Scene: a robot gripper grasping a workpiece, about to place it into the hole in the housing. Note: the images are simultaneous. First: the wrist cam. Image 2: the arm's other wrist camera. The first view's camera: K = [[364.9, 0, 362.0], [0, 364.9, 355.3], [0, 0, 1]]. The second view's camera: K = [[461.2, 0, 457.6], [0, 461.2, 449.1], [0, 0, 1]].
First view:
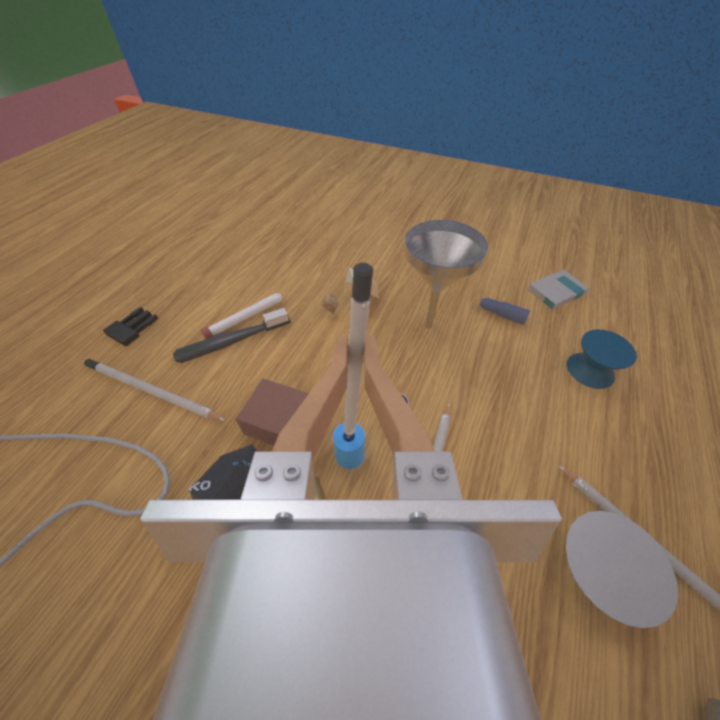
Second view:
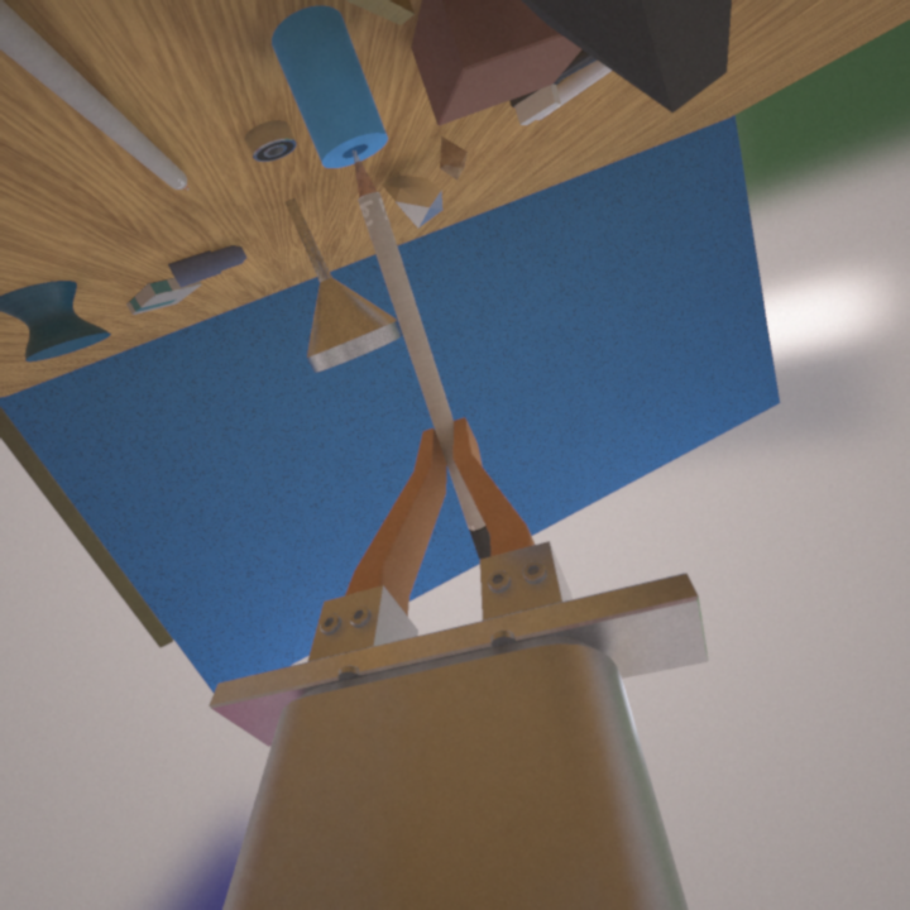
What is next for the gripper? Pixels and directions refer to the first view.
Swing the workpiece's rear end 4° to the left and 2° away from the viewer, pivoting on its leading end. Shift the workpiece 1.6 mm away from the viewer. Then slide it straight in.
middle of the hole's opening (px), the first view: x=348, y=436
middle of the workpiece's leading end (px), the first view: x=348, y=438
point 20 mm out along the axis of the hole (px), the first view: x=347, y=422
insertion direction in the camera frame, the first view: [0.00, 0.63, 0.78]
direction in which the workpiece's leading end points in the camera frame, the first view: [-0.07, 0.59, 0.80]
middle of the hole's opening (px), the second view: x=355, y=151
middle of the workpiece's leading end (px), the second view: x=353, y=150
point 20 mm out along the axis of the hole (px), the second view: x=381, y=217
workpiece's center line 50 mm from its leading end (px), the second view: x=407, y=312
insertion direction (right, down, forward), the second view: [-0.36, -0.88, -0.31]
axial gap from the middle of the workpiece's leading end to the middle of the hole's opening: 0.2 mm
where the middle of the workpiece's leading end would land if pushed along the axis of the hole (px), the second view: x=353, y=150
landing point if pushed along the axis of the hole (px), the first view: x=348, y=438
